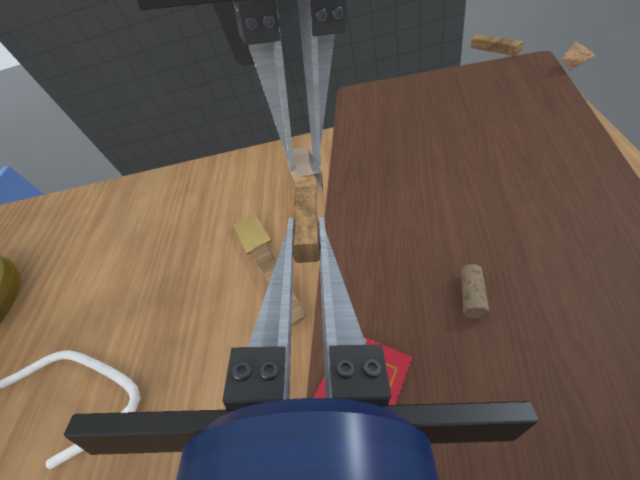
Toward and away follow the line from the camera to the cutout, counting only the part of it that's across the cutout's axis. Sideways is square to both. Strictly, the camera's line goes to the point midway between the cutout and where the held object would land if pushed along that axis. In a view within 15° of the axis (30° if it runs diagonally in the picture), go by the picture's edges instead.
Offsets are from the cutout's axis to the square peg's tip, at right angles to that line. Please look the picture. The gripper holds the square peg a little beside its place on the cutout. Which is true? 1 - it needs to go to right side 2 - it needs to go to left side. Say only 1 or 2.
1
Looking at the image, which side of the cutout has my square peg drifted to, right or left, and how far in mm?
Left, 3.6 mm
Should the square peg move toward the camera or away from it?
away
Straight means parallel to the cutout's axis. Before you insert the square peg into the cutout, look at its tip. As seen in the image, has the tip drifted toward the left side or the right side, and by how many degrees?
The right side, 14 degrees
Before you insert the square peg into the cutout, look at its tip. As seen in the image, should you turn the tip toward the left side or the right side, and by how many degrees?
The left side, 14 degrees
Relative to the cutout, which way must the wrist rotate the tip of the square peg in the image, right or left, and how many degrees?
Left, 14 degrees
